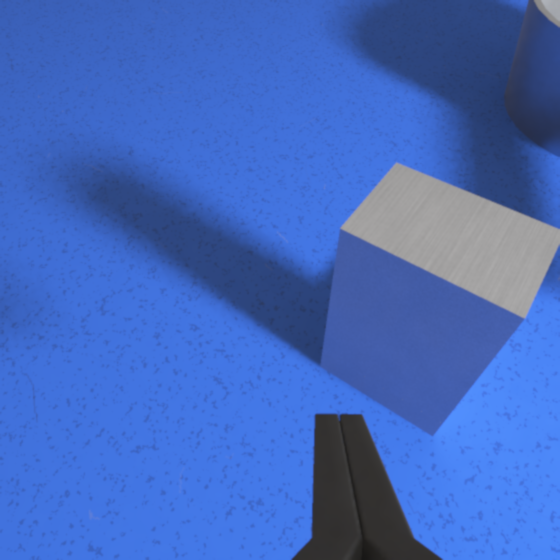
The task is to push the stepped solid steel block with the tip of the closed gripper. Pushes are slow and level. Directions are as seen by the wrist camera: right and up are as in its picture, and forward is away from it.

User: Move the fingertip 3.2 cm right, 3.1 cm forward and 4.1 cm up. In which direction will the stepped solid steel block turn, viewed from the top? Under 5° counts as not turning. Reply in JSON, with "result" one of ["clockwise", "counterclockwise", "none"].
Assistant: {"result": "none"}

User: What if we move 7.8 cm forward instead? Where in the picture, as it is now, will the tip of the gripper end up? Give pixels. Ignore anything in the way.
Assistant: [310, 364]

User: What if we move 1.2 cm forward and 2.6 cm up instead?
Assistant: [330, 300]
